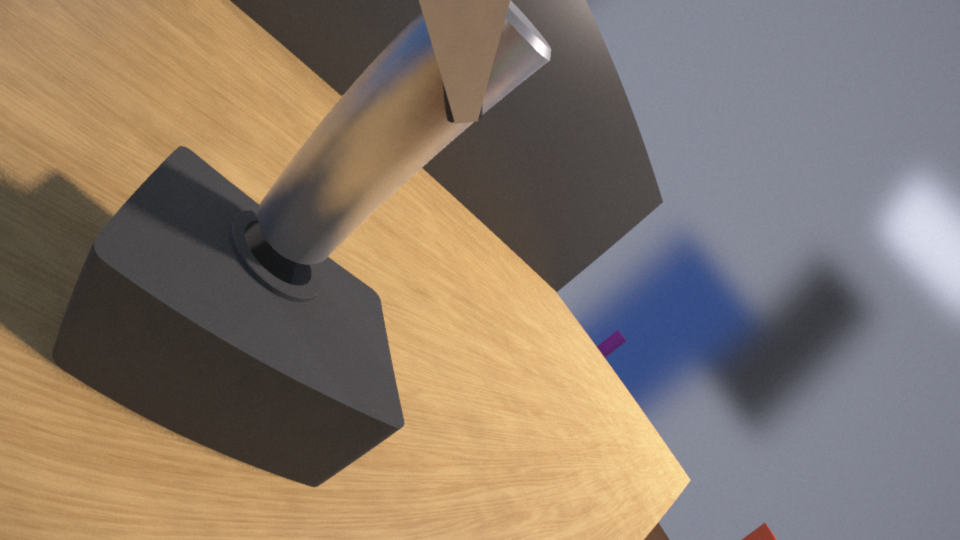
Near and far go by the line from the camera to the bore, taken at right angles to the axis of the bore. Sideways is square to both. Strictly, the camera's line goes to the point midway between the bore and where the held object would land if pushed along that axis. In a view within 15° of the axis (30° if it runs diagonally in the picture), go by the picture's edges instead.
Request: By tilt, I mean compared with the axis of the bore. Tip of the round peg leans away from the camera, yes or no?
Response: Yes
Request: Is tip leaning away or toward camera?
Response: away
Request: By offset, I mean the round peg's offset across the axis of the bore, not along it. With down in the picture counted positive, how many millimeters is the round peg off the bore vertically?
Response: -1.3 mm
